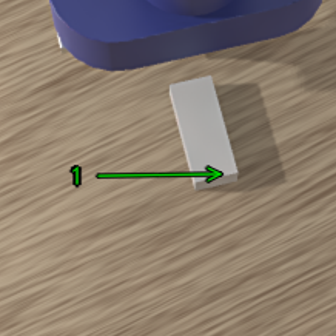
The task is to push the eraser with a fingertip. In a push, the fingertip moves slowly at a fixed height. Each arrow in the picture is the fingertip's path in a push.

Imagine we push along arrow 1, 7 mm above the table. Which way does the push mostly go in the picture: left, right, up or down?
right

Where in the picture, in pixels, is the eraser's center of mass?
[203, 132]

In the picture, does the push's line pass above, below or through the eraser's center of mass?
Below it

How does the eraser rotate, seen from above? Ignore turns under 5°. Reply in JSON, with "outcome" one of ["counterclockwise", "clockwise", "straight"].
{"outcome": "counterclockwise"}
